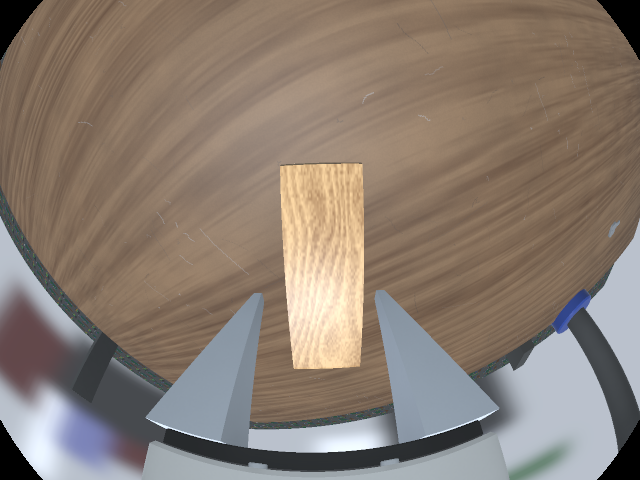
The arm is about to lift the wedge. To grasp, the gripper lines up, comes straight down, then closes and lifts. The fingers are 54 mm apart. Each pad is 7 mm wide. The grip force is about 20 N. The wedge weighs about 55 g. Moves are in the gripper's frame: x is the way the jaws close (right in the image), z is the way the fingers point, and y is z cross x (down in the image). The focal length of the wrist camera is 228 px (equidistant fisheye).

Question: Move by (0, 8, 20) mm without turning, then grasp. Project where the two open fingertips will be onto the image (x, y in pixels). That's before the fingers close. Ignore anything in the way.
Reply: (271, 281) and (366, 279)

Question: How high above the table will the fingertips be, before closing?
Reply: 10 mm

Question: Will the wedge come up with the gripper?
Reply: Yes
